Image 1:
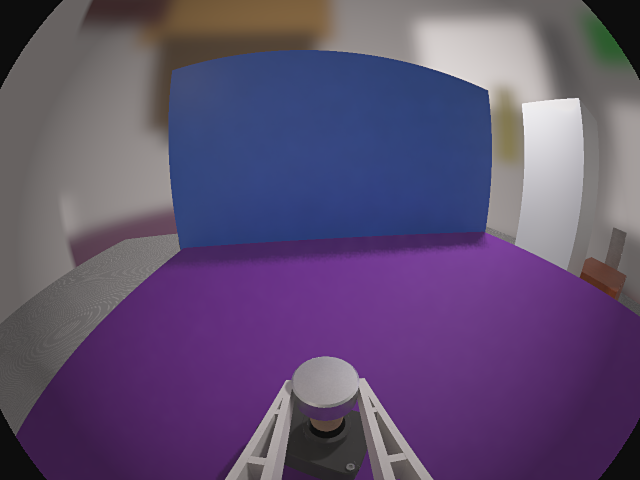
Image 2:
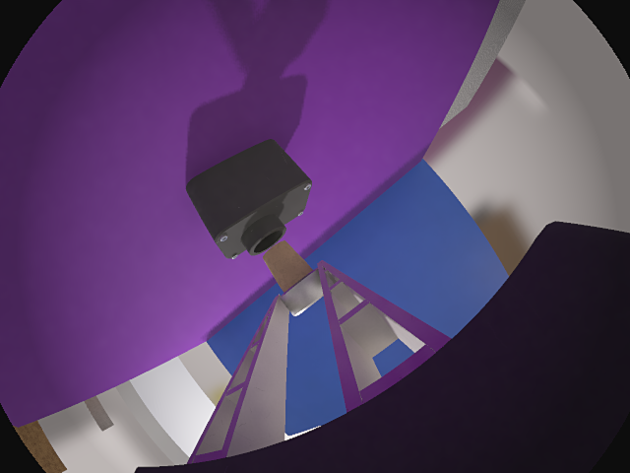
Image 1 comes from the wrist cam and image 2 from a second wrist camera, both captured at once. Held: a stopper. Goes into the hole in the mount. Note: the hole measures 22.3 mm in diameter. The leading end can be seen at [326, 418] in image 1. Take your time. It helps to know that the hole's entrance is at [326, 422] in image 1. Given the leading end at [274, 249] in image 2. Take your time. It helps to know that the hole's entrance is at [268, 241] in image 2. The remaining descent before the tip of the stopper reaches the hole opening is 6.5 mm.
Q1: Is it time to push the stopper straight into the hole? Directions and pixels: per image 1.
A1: Yes. It's lined up and straight, so guide it straight in.
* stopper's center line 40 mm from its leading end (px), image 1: [325, 378]
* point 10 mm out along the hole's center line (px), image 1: [326, 415]
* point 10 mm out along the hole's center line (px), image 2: [277, 254]
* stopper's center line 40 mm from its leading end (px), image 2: [314, 301]
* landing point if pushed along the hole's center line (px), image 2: [268, 241]
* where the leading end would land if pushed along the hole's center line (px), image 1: [326, 422]
